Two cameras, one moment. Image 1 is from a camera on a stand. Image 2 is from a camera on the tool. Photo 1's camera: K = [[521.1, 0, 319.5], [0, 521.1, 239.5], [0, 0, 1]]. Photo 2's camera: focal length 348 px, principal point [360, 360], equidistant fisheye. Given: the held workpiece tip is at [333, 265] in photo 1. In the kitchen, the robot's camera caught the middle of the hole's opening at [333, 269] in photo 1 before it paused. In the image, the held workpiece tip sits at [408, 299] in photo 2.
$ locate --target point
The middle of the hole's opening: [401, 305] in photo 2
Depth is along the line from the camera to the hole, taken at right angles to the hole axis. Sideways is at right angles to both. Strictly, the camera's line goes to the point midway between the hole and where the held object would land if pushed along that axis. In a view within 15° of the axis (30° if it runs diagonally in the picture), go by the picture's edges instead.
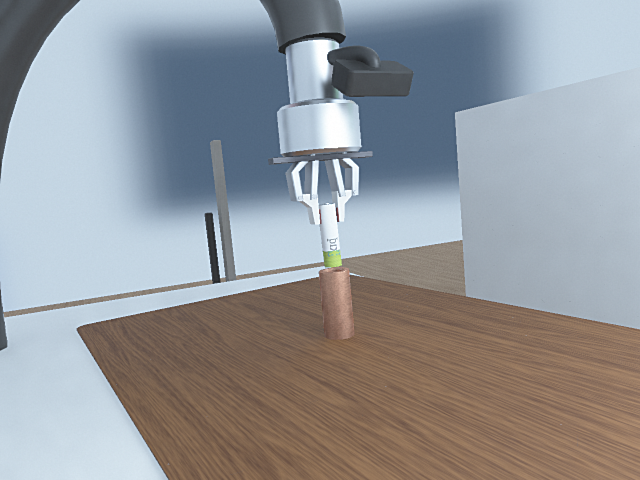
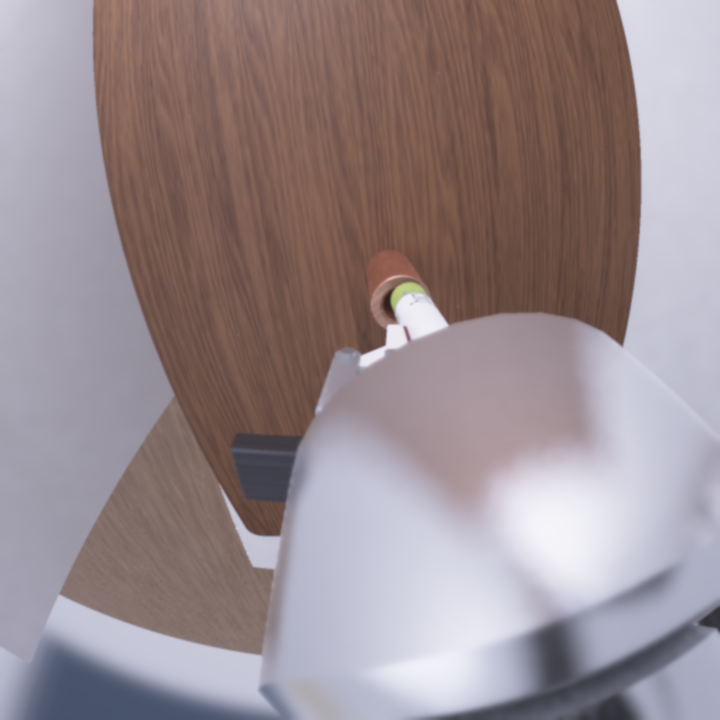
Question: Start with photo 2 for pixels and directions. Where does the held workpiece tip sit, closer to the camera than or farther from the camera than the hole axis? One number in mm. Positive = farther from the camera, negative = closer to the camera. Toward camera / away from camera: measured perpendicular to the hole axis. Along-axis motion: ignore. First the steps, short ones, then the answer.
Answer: Photo 2: tip at [408, 299], hole at [401, 305]
Photo 1: tip at [333, 265], hole at [333, 269]
Let g be the gap along the axis, d the offset away from photo 2's camera, and s the offset to the right in photo 2
s ≈ 4.4 mm
In photo 2 it looks -1.7 mm out along the axis: 0.36 g + 0.93 d - 0.03 s = -1.7
In photo 1 it looks 4.2 mm out along the axis: 0.98 g + 0.12 d - 0.13 s = 4.2
Solving: g = 5.3 mm, d = -3.7 mm
Answer: -3.7
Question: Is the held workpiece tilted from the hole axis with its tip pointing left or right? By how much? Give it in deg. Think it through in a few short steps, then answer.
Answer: Tip at [408, 299]
30 mm back along its center line: [420, 322]
If it were straight, that would be at [418, 322]
The difference has a component of 1.7 px right
At about 2.33 px/mm, that's 1.7 / 2.33 = 0.7 mm
Its rear end leans asin(0.7 / 30) = 1° that way, so its tip points left
Answer: Left, 1°
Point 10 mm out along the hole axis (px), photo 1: [332, 260]
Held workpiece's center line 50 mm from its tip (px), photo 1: [327, 218]
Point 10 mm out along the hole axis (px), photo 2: [404, 312]
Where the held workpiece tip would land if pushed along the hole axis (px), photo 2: [407, 296]
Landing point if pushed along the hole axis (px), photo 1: [333, 270]
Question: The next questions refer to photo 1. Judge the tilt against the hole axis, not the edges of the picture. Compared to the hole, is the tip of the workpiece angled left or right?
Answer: Right.
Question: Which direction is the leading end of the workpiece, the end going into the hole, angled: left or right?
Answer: right
